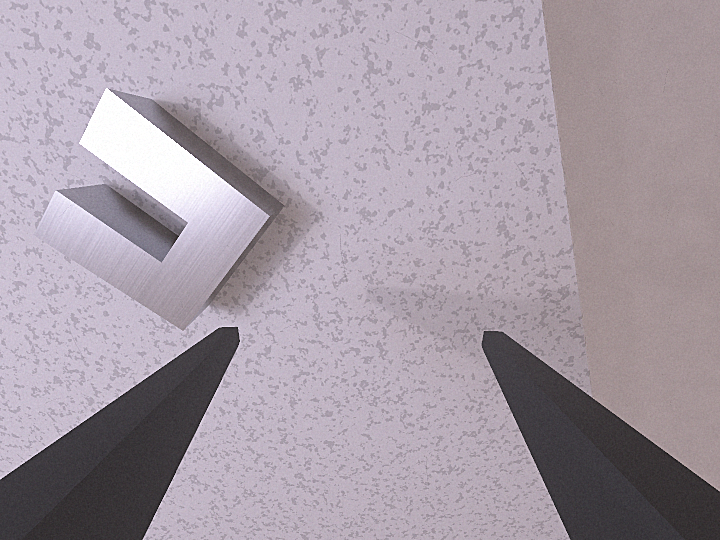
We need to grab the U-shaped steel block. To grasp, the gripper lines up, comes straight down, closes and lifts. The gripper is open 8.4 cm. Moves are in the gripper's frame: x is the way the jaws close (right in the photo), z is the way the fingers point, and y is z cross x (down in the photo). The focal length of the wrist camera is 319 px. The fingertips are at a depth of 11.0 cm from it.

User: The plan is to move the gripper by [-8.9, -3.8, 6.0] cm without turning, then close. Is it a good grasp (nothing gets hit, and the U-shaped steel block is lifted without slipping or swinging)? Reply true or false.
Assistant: false

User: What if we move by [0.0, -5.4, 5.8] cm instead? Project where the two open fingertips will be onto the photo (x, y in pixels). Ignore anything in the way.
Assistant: [271, 163] and [455, 165]
